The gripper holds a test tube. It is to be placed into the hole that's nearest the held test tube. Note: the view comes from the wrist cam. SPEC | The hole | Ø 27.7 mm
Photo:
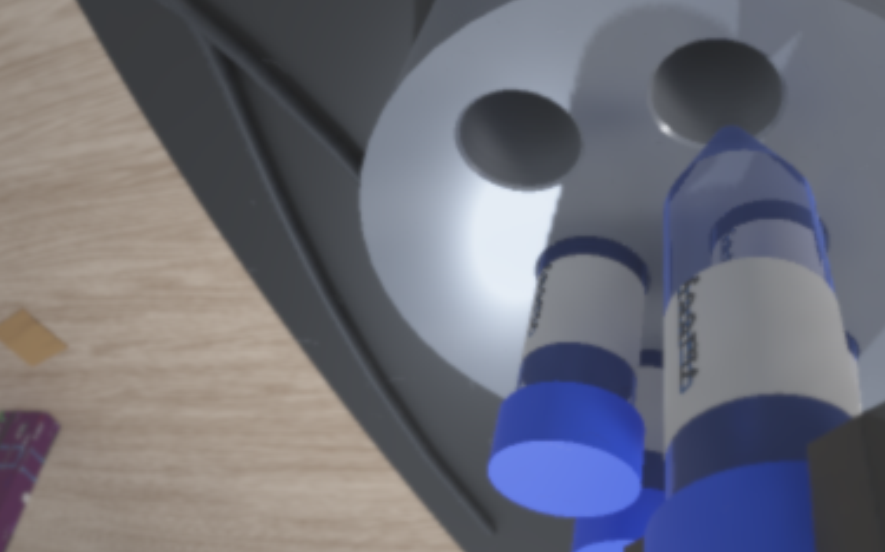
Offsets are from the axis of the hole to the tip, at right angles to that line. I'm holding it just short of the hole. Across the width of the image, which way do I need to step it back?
To the left.
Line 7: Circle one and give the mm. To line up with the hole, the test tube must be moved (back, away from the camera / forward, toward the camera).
Forward, toward the camera, 1.7 mm
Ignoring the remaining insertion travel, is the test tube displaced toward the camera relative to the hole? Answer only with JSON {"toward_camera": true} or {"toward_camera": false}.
{"toward_camera": false}
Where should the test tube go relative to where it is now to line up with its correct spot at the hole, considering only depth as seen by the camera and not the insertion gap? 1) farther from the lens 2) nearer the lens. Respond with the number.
2
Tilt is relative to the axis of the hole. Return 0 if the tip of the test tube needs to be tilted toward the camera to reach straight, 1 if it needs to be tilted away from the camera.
0
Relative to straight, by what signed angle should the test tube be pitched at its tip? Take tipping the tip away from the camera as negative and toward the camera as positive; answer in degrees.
+6°
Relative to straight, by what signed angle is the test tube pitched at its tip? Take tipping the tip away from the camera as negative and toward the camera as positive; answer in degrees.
-6°
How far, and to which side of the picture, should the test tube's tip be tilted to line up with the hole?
4° to the right
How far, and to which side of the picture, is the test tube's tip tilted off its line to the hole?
4° to the left
